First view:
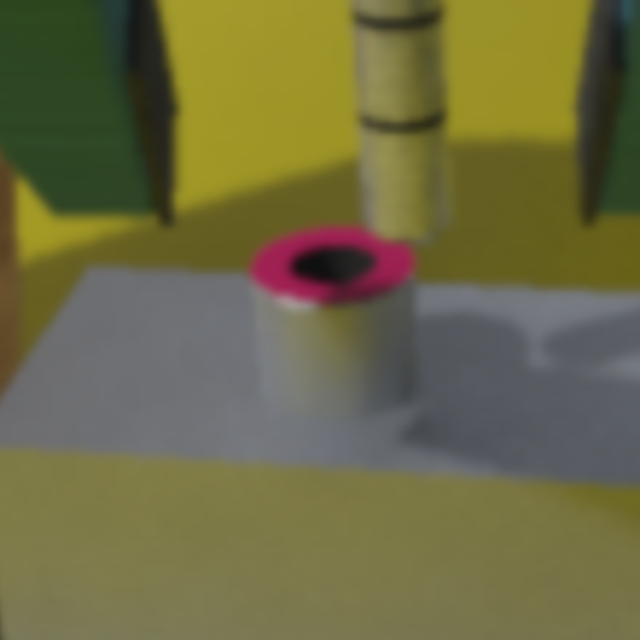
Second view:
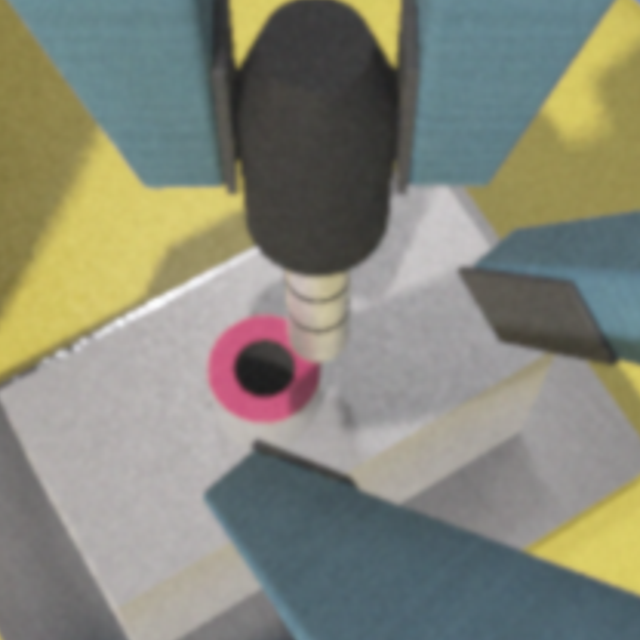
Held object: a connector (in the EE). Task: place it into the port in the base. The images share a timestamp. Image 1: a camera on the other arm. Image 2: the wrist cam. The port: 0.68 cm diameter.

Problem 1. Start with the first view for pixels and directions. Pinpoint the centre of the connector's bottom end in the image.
(408, 232)

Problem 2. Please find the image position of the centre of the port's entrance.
(333, 264)

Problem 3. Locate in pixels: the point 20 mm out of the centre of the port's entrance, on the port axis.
(317, 11)

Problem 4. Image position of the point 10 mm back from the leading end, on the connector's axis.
(402, 104)

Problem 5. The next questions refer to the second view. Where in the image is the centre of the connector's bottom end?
(318, 337)

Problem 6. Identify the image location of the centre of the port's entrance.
(264, 368)

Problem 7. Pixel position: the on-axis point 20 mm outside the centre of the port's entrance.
(263, 298)

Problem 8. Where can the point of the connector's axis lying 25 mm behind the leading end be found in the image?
(317, 235)

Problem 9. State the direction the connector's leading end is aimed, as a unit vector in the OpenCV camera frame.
[-0.06, 0.43, 0.90]

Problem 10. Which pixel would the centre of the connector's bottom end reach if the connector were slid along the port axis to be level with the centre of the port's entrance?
(317, 348)

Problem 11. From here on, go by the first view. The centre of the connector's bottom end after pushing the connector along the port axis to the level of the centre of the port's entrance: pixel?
(410, 274)

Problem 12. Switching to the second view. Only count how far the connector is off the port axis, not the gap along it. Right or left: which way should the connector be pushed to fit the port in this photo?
It should be pushed to the left.

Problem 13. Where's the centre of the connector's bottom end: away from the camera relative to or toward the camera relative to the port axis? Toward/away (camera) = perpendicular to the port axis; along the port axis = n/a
away

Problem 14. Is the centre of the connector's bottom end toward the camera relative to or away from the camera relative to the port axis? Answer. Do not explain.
away

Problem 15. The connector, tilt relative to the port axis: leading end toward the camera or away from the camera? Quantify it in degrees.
1° toward

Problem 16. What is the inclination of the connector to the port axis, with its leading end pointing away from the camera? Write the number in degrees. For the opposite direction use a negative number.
-1

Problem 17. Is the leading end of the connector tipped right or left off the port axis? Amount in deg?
2° right

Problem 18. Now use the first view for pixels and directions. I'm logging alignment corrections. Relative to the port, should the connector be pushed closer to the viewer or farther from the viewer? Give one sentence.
It should be pushed farther from the viewer.

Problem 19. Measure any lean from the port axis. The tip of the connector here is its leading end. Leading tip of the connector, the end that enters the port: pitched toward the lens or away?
Toward the lens

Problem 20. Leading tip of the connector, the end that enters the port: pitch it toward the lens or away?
Away
